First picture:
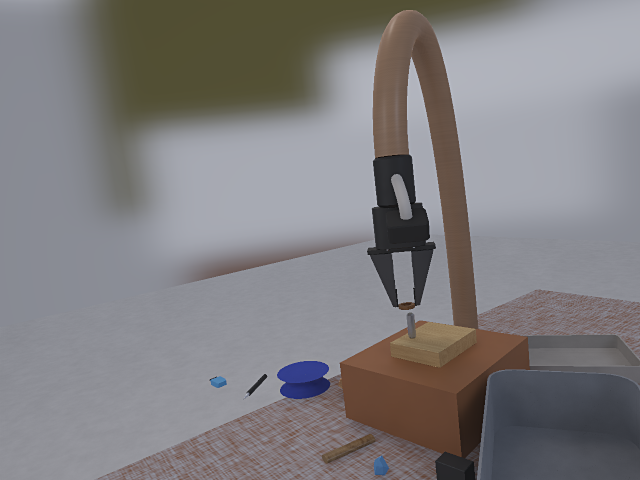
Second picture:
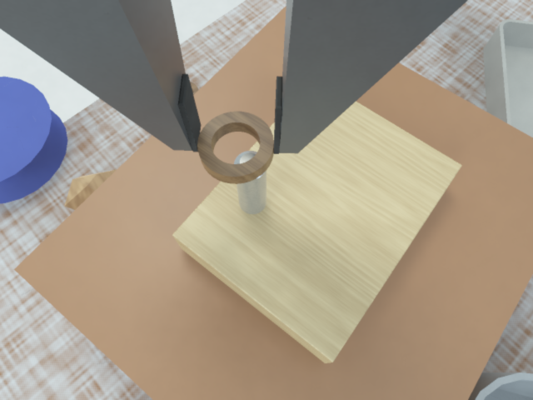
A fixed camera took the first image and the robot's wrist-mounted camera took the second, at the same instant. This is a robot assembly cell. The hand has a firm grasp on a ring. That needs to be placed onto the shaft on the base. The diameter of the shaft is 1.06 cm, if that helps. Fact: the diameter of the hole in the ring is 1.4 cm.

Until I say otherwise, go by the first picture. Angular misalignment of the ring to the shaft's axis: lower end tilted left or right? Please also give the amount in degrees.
Right, 1 degree
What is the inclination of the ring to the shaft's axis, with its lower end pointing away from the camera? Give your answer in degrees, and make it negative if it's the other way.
-1
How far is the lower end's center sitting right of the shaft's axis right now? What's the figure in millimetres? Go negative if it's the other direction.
-3.6
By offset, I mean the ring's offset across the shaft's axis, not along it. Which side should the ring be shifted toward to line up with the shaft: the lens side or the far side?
the far side
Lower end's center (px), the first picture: [406, 307]
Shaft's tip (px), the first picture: [410, 313]
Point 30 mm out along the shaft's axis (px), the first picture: [408, 291]
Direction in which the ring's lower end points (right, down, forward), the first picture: [0.14, 0.98, 0.10]
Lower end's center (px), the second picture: [237, 151]
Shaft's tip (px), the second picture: [250, 162]
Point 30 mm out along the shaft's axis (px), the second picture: [246, 104]
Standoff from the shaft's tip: 8.2 mm
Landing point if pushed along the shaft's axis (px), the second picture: [238, 164]
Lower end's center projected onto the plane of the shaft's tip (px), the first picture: [407, 313]
